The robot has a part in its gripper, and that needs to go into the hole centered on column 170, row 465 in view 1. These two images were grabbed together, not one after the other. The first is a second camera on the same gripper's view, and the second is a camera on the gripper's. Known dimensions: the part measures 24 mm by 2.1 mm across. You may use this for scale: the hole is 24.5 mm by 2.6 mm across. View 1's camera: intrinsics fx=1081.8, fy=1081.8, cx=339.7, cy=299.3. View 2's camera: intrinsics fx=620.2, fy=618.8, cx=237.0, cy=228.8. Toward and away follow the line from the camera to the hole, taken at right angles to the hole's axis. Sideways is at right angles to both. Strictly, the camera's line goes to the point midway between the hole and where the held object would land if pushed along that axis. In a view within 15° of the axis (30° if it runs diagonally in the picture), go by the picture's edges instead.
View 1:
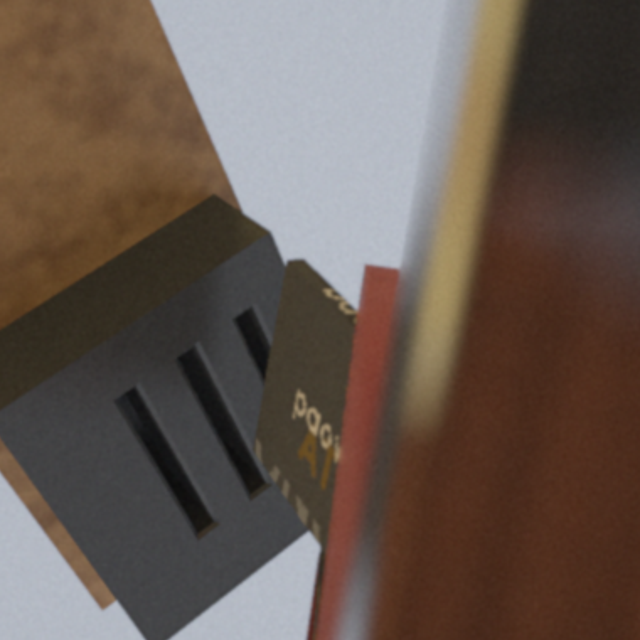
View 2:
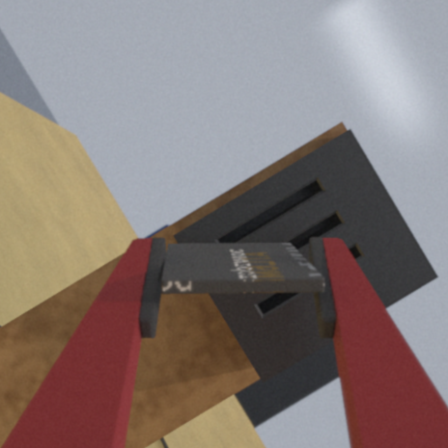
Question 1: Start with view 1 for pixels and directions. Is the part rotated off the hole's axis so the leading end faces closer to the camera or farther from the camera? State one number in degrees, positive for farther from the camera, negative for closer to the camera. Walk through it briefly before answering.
If it were straight, the part would be seen about 41° from end-on
It's seen about 39° from end-on
Its rear end leans 41 - 39 = 2° closer to the camera, so its leading end points farther from the camera
Final answer: 2
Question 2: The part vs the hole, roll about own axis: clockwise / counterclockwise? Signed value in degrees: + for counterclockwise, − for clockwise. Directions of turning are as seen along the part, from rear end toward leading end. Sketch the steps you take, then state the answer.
Across its leading end, its midline runs from [268, 357] to [285, 356]
Matched to the hole, that would run from [268, 361] to [285, 352]
So it's rolled about 31° clockwise
Final answer: -31
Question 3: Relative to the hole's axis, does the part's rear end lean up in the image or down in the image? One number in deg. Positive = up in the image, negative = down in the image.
-7
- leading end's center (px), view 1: [277, 357]
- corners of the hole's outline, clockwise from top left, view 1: [118, 400], [137, 387], [216, 523], [199, 536]
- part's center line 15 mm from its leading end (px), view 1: [337, 429]
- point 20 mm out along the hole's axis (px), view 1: [254, 560]
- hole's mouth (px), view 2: [309, 280]
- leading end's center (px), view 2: [229, 248]
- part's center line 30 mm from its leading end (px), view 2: [242, 283]
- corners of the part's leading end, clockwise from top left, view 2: [168, 243], [289, 242], [289, 252], [168, 253]
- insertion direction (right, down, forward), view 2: [-0.02, -0.03, 1.00]
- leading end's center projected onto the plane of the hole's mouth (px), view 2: [229, 245]
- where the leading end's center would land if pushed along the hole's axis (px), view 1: [241, 328]
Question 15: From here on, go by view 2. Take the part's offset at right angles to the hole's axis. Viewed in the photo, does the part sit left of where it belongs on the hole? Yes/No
Yes
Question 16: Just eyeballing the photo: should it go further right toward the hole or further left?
It should go further right.
